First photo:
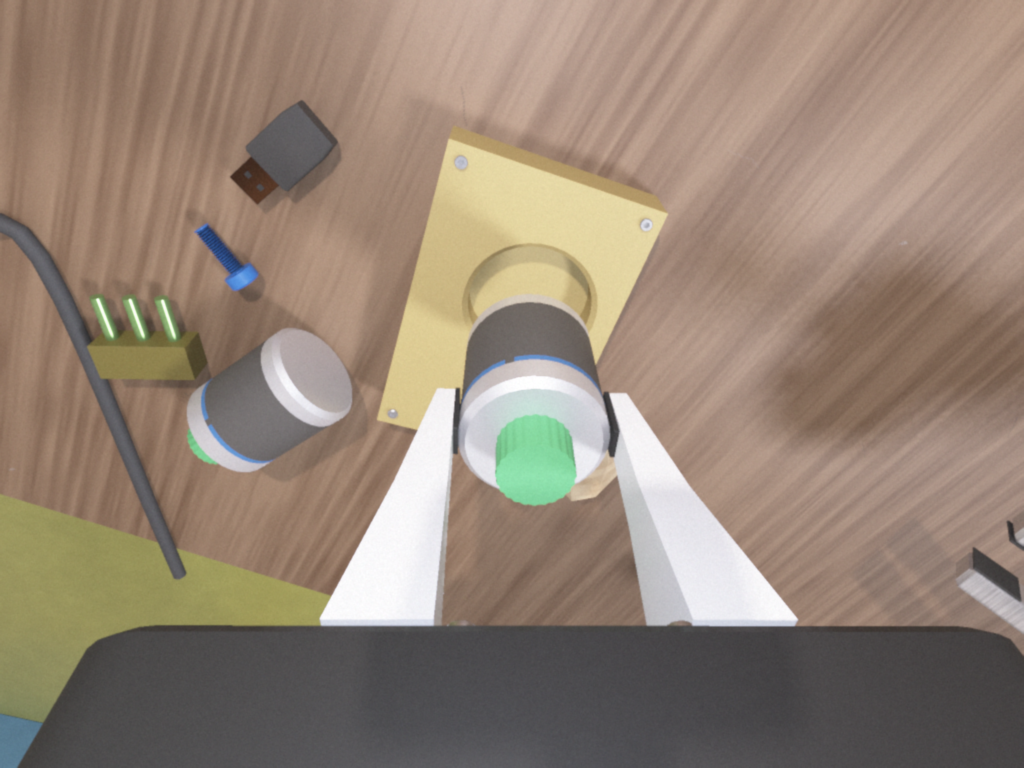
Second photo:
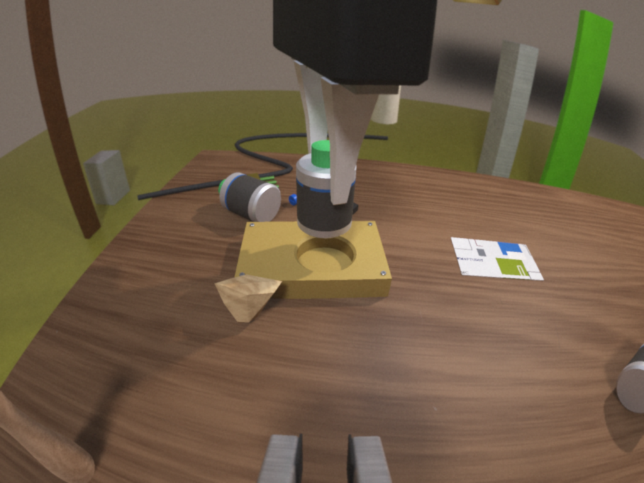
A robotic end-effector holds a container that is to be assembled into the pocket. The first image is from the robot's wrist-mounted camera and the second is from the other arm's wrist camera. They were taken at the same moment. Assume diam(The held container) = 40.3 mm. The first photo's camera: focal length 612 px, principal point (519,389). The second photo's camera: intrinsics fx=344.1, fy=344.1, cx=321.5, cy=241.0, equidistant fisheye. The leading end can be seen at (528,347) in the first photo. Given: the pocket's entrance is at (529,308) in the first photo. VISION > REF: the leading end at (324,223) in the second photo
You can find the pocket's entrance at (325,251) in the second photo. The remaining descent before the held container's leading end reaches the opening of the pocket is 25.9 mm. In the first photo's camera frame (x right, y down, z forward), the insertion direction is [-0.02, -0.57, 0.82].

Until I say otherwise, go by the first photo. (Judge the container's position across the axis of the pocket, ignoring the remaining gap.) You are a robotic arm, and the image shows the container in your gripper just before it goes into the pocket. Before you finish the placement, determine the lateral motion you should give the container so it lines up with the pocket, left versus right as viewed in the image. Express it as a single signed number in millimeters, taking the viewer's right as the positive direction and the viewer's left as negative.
+1.3 mm
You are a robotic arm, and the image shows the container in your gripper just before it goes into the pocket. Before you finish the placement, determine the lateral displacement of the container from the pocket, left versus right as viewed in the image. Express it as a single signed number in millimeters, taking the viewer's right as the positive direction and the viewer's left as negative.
-1.3 mm
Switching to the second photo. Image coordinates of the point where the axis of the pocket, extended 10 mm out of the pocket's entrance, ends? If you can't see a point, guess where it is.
(325,241)
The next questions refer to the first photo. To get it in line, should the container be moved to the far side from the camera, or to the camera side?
To the camera side, 1.0 mm.
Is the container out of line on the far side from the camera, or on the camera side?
On the far side from the camera, 1.0 mm.
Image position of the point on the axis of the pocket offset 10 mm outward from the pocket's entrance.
(530,321)
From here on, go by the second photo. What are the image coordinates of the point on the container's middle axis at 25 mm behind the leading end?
(325,194)
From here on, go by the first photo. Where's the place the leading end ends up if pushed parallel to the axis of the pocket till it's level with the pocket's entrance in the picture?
(526,310)
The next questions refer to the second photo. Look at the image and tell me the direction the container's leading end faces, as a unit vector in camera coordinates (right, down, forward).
[-0.02, 0.79, 0.61]
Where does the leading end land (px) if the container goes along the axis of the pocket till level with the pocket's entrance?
(323,251)
